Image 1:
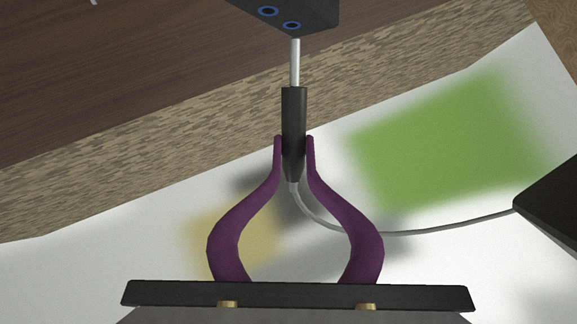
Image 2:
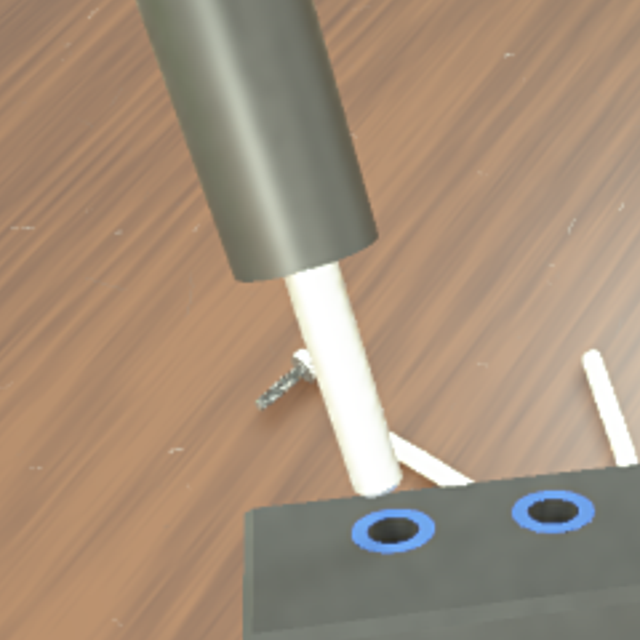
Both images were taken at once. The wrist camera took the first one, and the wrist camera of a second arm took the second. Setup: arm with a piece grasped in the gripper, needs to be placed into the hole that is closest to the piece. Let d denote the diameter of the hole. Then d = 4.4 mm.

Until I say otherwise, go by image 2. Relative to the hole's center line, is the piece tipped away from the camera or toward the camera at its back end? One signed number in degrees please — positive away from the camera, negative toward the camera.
7
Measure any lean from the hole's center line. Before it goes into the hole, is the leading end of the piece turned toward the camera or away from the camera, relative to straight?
toward
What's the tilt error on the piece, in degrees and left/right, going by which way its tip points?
10° right
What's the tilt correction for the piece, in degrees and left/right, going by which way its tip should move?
10° left
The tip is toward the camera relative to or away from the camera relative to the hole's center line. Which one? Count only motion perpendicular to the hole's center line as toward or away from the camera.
toward
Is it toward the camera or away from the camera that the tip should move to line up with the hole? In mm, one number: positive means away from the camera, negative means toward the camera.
1
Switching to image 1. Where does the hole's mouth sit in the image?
(291, 25)
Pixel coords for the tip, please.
(294, 37)
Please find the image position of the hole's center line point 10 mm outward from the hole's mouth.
(291, 53)
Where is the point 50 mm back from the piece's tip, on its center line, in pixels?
(293, 161)
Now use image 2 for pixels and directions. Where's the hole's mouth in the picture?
(393, 530)
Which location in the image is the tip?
(380, 488)
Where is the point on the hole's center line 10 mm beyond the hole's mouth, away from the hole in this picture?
(380, 417)
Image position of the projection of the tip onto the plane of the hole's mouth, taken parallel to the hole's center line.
(385, 537)
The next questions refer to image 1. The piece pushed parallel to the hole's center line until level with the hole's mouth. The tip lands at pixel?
(295, 25)
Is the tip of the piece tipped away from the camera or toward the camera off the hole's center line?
toward
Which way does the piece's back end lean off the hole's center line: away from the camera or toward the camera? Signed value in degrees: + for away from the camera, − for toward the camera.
12
